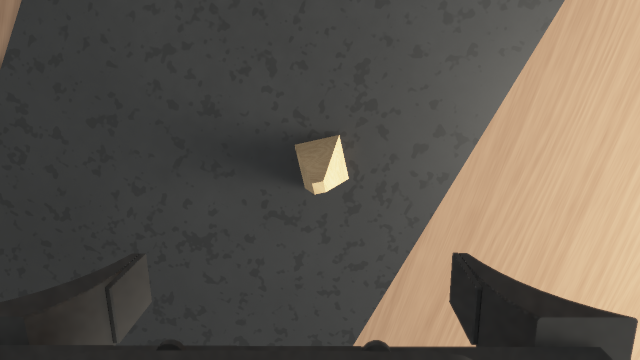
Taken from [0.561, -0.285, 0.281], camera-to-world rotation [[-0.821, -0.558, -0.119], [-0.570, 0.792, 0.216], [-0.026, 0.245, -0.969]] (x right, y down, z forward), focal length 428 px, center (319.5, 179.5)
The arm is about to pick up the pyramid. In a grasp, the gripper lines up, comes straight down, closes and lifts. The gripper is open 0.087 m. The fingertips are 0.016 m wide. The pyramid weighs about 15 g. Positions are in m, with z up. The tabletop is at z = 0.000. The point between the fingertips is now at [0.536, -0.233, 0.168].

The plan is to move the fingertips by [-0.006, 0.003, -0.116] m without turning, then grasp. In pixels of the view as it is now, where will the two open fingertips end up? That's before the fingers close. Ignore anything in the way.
[241, 190] and [398, 189]

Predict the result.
It's held firmly, and lifts cleanly.
